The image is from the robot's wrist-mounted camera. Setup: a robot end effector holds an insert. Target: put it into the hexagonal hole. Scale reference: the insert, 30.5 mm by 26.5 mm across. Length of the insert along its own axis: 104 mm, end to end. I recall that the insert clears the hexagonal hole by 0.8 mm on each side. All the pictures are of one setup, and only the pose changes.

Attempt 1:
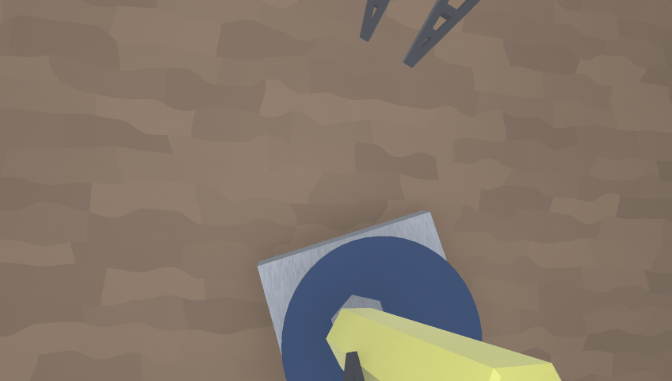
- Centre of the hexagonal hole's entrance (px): (361, 325)
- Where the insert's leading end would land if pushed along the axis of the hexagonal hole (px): (352, 331)
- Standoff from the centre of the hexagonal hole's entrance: 9.9 mm

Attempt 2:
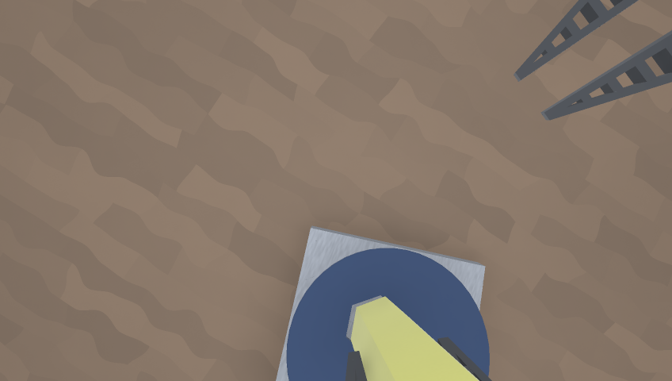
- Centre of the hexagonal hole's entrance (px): (375, 326)
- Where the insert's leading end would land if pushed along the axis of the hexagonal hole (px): (375, 322)
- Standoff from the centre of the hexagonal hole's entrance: 11.0 mm

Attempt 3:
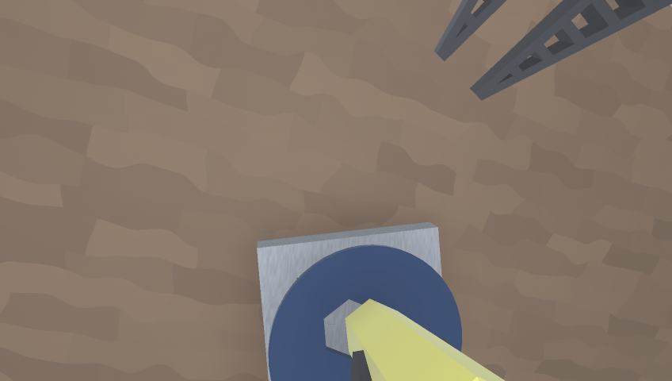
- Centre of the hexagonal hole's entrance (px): (351, 329)
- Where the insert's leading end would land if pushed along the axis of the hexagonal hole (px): (366, 320)
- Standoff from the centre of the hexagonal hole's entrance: 11.9 mm

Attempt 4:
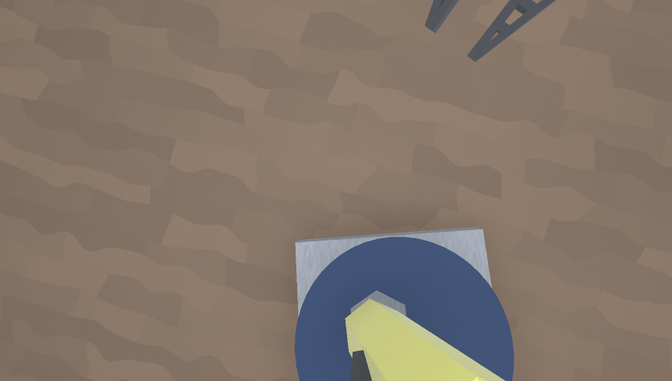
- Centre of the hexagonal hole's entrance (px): (379, 323)
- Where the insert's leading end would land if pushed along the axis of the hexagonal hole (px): (372, 329)

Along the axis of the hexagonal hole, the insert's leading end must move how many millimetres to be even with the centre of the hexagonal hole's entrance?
Unclear from nearly end-on: about 0 to 17 mm. A side view would help.
